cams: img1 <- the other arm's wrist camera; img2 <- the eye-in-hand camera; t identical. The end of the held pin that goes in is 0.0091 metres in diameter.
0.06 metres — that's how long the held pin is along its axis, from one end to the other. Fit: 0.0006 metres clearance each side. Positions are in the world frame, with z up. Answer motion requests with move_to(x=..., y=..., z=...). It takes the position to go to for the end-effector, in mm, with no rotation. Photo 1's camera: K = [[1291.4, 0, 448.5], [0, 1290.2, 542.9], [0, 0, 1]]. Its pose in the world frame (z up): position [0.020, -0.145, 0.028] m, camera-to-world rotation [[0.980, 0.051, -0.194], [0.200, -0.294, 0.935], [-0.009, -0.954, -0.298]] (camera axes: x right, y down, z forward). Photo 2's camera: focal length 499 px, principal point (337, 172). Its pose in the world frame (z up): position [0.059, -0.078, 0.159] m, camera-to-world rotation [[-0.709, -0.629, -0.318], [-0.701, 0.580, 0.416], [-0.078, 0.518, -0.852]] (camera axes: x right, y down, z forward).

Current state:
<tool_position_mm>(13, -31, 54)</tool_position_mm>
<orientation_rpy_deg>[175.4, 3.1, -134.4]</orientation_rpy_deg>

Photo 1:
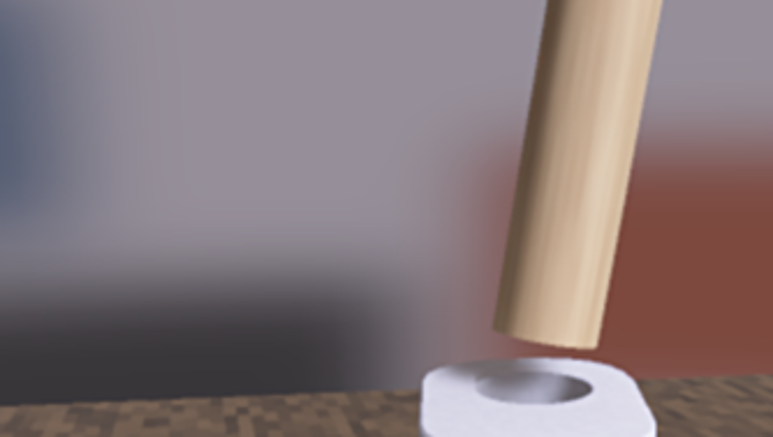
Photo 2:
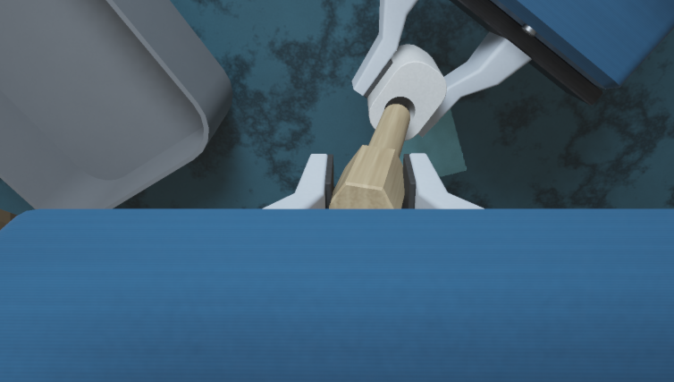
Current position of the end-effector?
(13, -31, 54)
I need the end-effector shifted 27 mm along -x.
move_to(x=-14, y=-31, z=54)
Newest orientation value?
[175.4, 3.1, -134.4]
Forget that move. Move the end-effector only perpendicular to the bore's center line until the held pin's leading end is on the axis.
move_to(x=12, y=-32, z=54)
